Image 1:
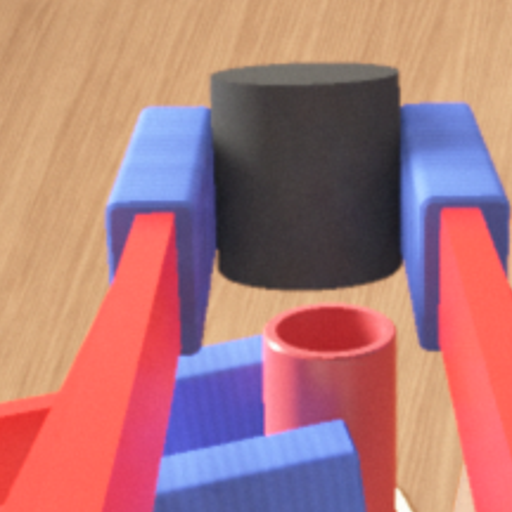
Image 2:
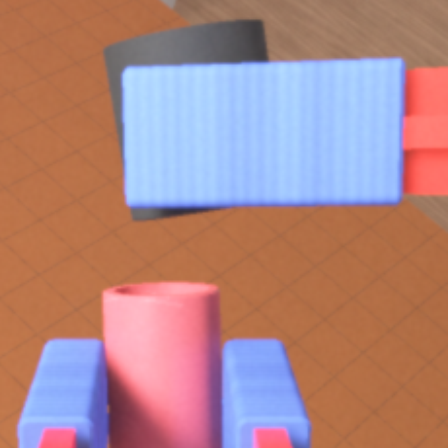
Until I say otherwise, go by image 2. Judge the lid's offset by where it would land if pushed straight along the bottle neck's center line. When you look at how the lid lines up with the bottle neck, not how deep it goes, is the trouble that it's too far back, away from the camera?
No

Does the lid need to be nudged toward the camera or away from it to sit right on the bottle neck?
Away from it

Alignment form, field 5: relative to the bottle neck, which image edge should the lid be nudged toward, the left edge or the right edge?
Left edge

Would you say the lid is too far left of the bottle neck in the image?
No

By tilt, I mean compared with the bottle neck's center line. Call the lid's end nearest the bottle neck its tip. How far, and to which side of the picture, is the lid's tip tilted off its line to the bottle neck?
8° to the right

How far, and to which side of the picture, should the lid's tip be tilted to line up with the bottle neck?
8° to the left

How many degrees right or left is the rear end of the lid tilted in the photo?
8° left.
